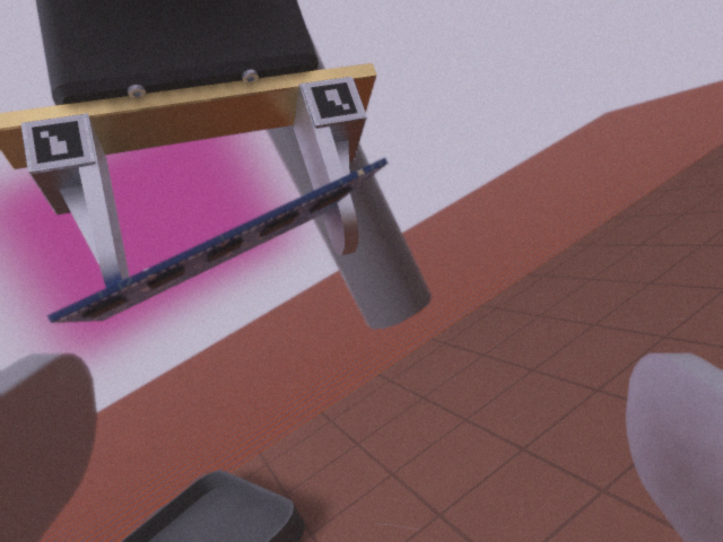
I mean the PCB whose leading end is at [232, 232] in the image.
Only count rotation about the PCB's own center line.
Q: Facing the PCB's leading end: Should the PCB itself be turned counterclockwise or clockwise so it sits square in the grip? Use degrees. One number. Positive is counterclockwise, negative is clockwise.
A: -14
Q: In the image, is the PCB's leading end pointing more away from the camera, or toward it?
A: toward
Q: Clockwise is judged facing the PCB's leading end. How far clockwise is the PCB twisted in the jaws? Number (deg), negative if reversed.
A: -14
